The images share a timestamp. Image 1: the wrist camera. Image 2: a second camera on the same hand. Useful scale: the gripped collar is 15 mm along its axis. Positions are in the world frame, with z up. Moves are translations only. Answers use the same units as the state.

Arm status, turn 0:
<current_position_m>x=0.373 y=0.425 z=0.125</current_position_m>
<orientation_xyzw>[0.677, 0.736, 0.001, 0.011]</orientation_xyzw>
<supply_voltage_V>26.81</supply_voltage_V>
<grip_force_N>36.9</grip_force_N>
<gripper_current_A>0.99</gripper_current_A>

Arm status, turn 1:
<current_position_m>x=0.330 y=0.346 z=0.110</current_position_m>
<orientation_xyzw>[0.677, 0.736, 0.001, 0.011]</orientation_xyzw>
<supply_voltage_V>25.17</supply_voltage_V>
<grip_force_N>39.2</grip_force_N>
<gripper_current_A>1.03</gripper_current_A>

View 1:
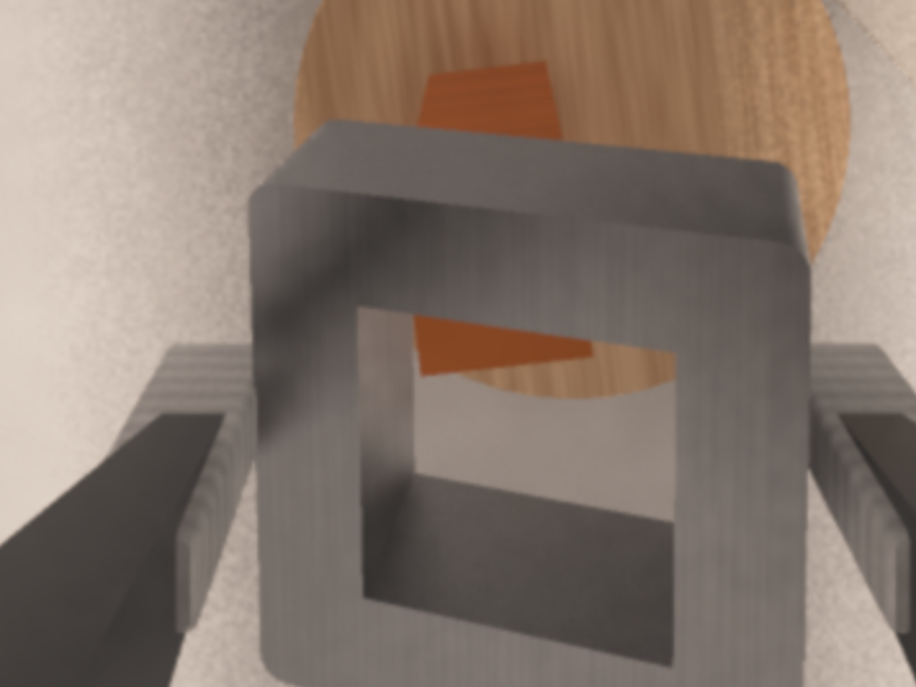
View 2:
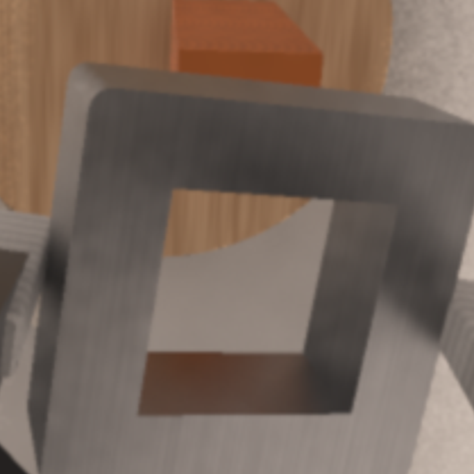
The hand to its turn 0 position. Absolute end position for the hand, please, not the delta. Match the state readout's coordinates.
x=0.373 y=0.425 z=0.125
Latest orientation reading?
[0.677, 0.736, 0.001, 0.011]
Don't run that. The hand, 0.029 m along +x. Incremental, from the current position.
x=0.029 y=0.000 z=0.000
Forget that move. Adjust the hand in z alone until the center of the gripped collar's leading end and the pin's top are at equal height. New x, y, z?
x=0.330 y=0.346 z=0.075
